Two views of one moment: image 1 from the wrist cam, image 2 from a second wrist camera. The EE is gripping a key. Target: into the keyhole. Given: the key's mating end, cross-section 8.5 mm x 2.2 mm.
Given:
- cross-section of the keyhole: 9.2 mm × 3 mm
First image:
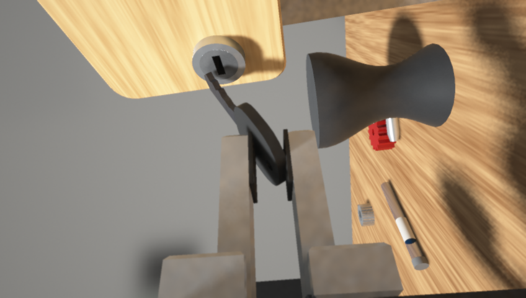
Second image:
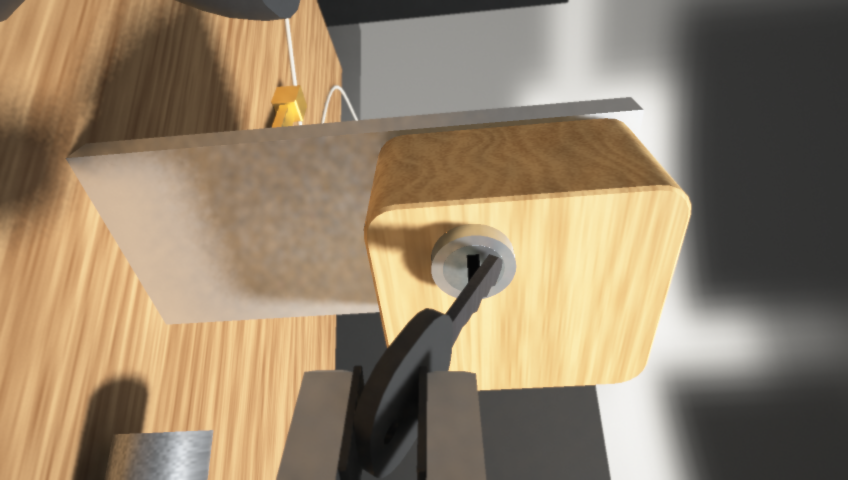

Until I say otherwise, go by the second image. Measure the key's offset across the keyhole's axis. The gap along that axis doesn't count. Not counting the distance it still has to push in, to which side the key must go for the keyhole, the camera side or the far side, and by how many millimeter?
To the far side, 3 mm.

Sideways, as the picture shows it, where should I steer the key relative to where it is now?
Further left

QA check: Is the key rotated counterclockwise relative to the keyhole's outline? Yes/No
No

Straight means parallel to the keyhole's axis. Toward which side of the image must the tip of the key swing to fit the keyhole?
Left

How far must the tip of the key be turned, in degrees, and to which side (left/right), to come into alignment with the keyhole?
29.2 degrees, left
